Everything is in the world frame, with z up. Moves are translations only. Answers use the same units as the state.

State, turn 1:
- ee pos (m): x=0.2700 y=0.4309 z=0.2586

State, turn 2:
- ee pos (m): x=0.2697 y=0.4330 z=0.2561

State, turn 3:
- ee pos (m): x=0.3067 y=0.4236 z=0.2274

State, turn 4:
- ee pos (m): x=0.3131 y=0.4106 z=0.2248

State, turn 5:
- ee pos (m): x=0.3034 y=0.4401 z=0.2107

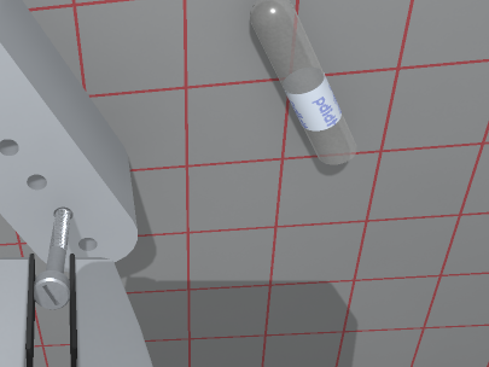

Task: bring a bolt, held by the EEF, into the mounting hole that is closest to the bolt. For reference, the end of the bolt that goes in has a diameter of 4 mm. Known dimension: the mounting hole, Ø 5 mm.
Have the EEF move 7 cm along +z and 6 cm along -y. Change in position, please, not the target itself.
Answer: x=0.0000 y=-0.0600 z=0.0700
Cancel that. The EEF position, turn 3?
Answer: x=0.3067 y=0.4236 z=0.2274
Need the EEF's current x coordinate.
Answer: 0.3034 m
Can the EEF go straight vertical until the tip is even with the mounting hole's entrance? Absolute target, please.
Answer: x=0.3034 y=0.4401 z=0.2090
